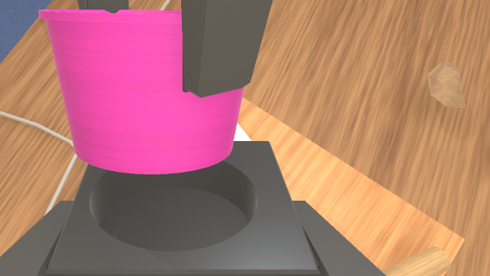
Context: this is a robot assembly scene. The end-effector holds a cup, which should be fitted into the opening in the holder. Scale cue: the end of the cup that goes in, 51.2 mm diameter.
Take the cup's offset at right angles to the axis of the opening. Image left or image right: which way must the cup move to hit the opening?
Image right

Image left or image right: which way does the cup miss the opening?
Image left

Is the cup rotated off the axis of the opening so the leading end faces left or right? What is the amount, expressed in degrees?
1° left

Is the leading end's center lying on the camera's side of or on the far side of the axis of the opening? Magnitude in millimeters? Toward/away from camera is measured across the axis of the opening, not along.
7.9 mm to the far side

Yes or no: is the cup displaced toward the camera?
No

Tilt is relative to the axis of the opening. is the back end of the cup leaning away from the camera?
yes

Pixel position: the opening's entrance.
(173, 193)

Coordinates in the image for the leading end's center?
(154, 144)

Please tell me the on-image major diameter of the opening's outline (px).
168

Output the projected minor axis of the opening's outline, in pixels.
99

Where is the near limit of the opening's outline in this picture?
(177, 251)

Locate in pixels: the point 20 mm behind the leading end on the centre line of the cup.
(153, 83)

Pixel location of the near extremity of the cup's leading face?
(153, 174)

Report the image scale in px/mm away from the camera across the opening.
1.7

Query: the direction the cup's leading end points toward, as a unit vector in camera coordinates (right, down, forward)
[-0.02, 0.93, 0.36]

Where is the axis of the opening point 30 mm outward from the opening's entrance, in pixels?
(172, 109)

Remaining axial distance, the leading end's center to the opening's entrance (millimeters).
14.3 mm

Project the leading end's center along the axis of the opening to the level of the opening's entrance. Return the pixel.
(155, 180)
